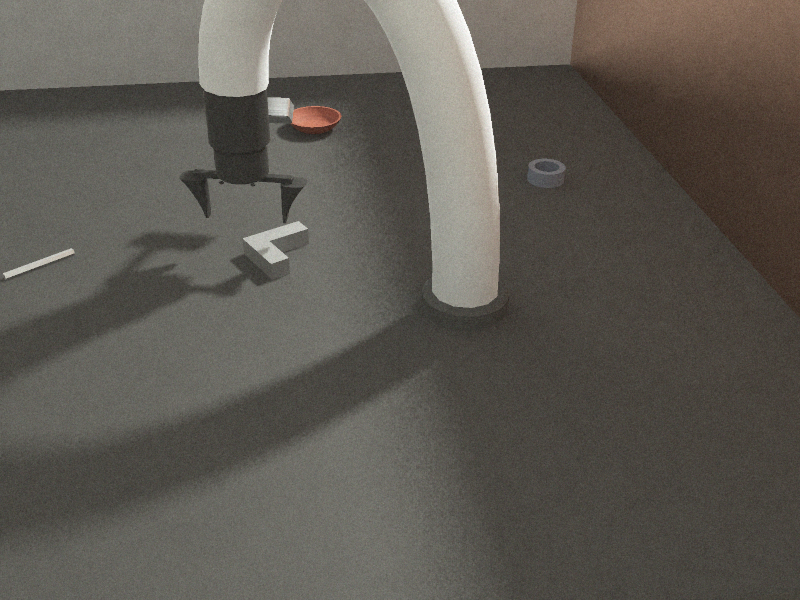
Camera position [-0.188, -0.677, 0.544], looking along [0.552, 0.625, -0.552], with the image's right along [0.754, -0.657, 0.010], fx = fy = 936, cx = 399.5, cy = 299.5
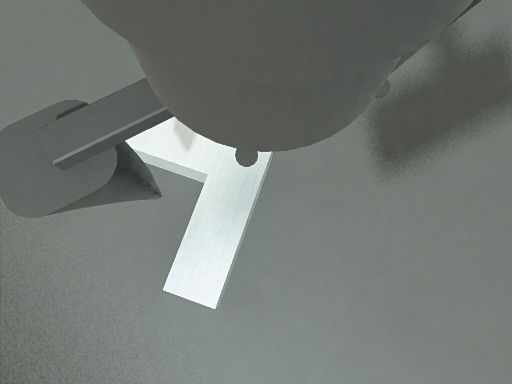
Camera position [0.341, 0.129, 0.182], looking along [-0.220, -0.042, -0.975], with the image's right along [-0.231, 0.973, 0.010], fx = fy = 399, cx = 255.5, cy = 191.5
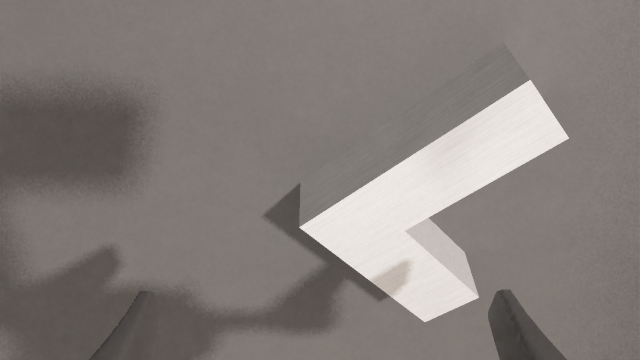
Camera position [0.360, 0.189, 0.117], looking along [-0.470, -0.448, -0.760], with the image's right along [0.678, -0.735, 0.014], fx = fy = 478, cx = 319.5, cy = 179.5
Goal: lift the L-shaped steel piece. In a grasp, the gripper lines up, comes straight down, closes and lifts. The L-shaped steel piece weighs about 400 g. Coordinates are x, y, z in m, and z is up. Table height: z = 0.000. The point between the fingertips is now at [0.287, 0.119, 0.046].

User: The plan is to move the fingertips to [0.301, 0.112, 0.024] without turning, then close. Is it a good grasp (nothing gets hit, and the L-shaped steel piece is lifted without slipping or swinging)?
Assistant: No
